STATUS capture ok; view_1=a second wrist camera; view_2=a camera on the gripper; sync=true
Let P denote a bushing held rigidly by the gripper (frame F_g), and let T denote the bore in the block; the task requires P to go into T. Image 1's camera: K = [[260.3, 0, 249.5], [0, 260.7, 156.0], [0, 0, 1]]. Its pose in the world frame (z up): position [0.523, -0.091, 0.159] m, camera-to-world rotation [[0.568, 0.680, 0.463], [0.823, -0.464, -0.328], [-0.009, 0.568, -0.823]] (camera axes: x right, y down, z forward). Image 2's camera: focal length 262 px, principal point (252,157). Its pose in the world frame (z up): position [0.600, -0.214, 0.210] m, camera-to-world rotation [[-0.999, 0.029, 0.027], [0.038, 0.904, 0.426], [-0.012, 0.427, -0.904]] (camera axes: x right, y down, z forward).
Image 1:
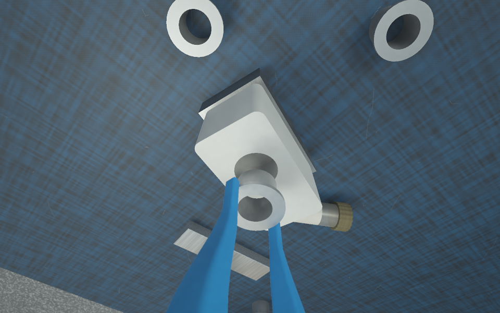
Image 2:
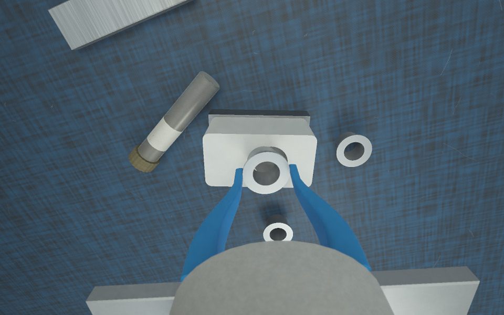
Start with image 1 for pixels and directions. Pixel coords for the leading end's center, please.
(256,186)
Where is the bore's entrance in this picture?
(256,171)
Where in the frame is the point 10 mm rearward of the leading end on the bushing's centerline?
(255,198)
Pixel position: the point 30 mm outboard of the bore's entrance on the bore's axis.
(256,214)
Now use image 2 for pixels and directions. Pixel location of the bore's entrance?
(270,162)
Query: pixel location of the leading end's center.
(263,161)
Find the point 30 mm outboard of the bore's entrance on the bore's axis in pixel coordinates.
(273,185)
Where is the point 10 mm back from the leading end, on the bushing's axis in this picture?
(264,168)
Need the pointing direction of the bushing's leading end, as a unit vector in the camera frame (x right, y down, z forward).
[-0.08, -0.42, 0.90]
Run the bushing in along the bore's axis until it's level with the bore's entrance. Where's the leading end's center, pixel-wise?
(262,157)
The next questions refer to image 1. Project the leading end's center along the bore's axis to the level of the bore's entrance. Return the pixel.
(256,180)
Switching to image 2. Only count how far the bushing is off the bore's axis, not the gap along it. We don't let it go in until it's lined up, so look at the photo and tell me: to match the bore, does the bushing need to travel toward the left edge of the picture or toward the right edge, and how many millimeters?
Toward the right edge, 4.9 mm
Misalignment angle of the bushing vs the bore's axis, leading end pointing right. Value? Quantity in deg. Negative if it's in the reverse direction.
-5
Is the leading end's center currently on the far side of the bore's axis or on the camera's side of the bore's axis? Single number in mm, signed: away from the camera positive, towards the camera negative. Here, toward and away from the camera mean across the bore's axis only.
-3.6
